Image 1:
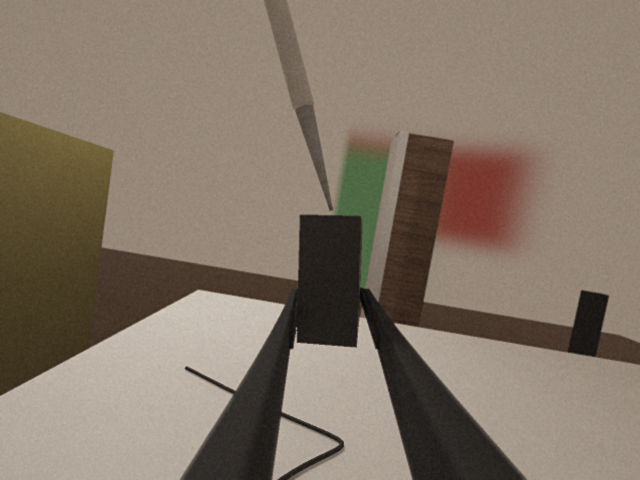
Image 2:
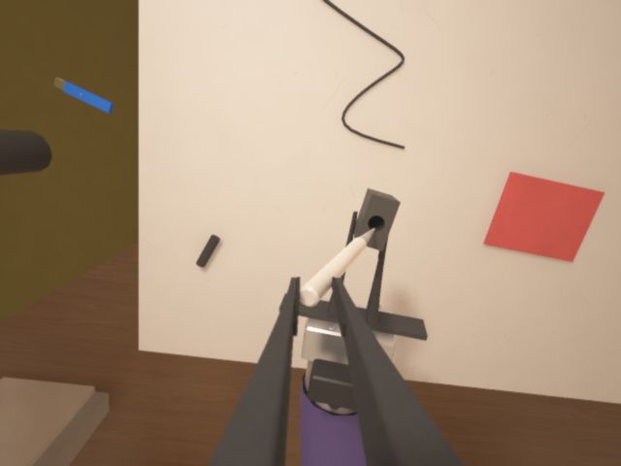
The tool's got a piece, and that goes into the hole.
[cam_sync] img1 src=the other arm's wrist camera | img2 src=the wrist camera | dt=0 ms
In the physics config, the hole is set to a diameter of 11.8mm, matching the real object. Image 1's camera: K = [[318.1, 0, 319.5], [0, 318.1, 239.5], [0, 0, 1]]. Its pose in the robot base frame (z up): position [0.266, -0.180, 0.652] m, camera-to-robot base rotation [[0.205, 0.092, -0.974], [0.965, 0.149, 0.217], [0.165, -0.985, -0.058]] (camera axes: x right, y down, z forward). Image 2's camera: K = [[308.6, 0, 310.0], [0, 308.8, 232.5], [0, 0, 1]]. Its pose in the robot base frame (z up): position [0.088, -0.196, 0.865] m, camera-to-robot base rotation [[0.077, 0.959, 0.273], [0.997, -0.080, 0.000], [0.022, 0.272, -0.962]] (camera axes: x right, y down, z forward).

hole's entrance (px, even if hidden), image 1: (333, 217)
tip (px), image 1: (331, 210)
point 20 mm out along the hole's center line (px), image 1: (335, 165)
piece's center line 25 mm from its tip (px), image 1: (314, 145)
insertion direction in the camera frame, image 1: [-0.03, 1.00, 0.03]
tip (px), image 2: (374, 229)
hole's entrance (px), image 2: (376, 223)
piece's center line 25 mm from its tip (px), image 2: (365, 237)
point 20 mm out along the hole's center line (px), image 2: (379, 230)
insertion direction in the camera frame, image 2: [0.11, -0.23, 0.97]
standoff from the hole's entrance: 2.2 mm
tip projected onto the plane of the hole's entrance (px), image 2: (373, 228)
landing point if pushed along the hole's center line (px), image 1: (331, 216)
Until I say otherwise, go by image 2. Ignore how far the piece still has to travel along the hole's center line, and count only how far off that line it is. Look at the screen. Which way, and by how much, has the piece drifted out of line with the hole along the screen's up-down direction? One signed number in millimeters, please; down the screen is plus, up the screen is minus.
+3.4 mm
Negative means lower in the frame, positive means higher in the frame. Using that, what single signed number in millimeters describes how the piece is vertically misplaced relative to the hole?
-3.4 mm
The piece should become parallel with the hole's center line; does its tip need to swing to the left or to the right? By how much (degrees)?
17° left
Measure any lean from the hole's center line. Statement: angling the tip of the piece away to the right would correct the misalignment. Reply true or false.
false
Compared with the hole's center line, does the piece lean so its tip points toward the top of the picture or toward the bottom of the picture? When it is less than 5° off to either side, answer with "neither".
neither
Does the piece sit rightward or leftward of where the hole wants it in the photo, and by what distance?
Leftward, 1.6 mm
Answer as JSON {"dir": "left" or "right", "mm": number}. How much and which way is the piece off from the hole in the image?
{"dir": "left", "mm": 1.6}
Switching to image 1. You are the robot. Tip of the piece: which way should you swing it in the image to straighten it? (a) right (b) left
b
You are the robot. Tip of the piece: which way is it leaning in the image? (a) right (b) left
a
